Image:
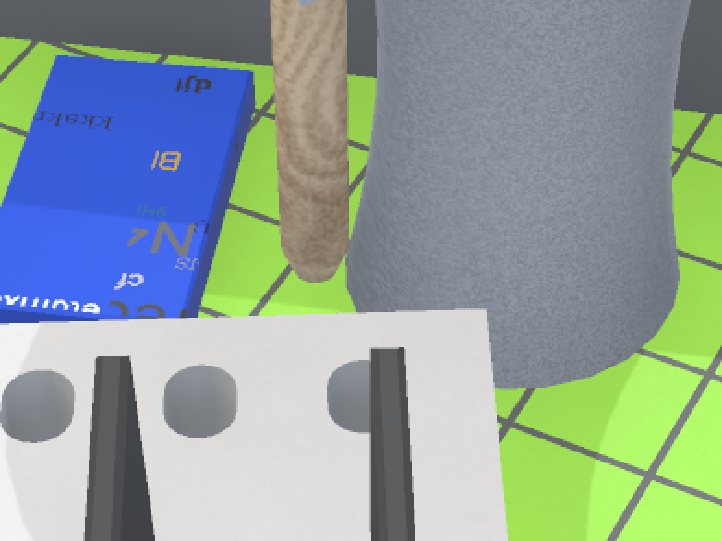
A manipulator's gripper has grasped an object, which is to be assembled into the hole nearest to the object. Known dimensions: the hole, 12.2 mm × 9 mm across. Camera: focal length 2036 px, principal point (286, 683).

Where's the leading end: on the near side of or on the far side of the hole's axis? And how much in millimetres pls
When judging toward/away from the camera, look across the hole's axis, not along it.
0 mm
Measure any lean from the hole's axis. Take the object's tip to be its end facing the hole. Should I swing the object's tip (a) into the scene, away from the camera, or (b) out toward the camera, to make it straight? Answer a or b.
a
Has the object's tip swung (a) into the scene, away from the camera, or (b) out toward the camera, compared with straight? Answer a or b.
b
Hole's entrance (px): (364, 396)
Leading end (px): (315, 265)
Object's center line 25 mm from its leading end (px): (310, 67)
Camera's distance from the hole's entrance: 25.1 cm
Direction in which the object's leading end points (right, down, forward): [0.03, 0.67, 0.74]
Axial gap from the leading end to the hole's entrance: 22 mm
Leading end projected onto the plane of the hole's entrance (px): (319, 398)
